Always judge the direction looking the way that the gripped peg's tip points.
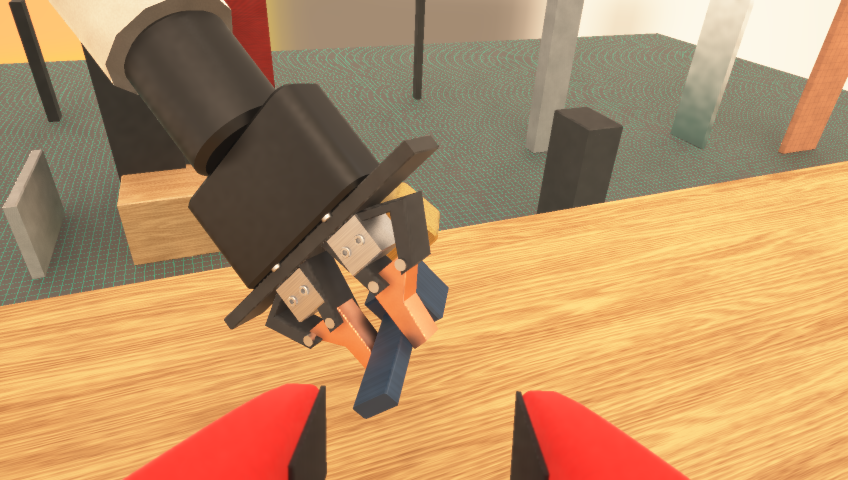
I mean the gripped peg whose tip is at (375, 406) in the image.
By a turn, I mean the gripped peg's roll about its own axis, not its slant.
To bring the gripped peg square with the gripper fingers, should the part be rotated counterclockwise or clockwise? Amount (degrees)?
clockwise, 6°
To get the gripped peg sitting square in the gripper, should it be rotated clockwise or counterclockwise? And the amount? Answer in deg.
clockwise, 6°
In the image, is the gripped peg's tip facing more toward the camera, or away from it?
toward
